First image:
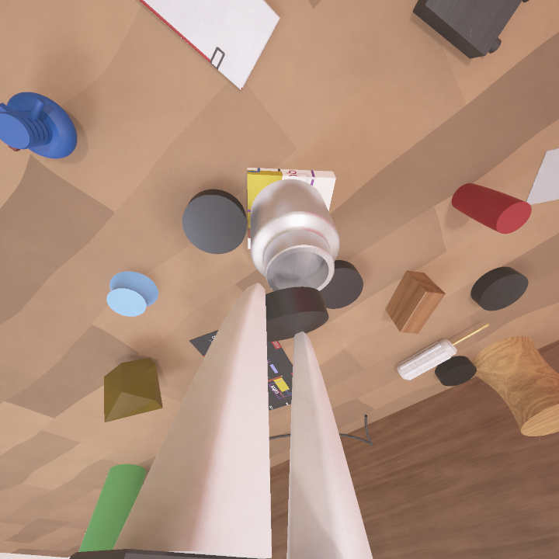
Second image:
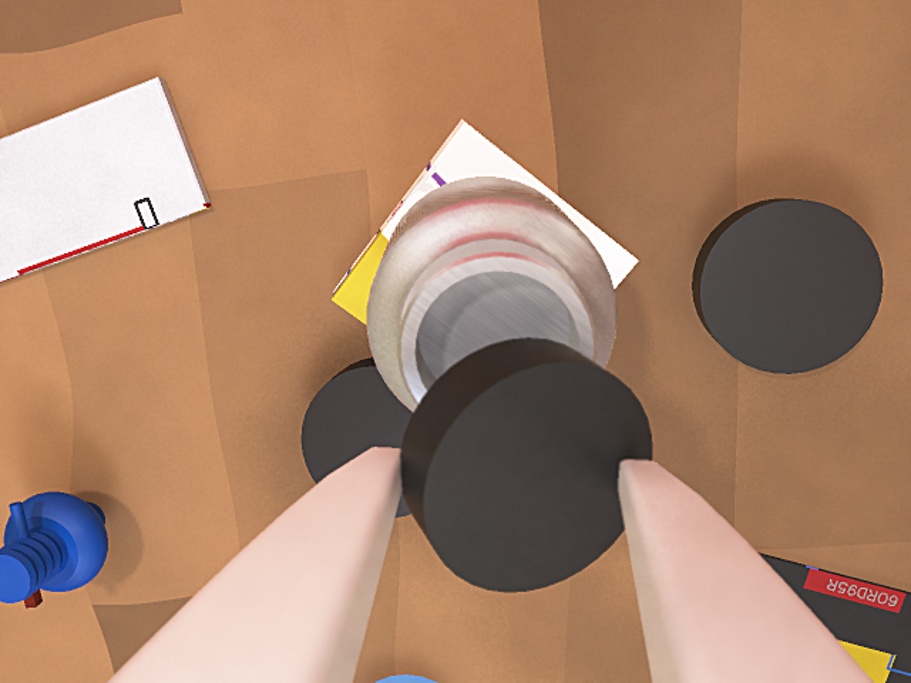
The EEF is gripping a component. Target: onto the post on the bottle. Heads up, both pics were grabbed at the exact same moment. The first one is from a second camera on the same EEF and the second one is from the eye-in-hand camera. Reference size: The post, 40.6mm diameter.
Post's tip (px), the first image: (300,274)
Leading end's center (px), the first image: (282,305)
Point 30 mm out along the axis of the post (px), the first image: (308,314)
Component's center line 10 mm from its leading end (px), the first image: (287,322)
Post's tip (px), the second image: (497,351)
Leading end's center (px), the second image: (511,448)
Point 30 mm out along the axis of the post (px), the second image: (507,405)
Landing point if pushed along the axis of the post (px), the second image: (506,420)
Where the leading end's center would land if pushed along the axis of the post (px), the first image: (280,287)
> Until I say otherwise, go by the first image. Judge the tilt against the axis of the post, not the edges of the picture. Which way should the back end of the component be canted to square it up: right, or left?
It should be canted left.
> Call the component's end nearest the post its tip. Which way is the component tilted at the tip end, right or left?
Left
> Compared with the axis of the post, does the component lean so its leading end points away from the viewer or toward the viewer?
Toward
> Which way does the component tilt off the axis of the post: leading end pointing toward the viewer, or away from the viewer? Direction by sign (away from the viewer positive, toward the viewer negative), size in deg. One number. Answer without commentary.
-20.2
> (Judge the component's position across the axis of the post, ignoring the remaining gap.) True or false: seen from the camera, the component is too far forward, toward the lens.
False
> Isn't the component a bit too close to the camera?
No
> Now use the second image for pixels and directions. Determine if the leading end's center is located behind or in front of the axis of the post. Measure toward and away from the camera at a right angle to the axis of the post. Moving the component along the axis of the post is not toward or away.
Behind
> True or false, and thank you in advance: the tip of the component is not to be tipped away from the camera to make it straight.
False
